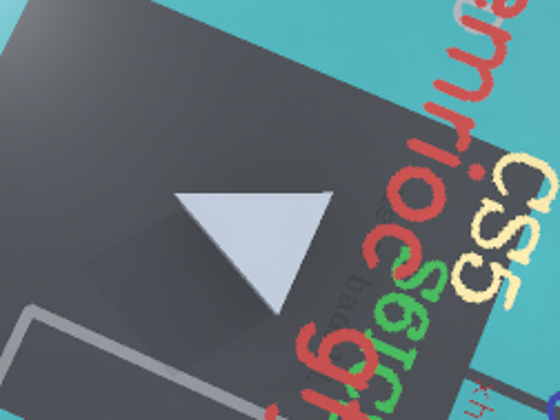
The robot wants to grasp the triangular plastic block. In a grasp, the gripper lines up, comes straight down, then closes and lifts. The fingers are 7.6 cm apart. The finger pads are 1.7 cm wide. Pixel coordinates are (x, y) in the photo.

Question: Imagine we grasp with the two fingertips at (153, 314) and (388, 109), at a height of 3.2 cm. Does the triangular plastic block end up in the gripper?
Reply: No.
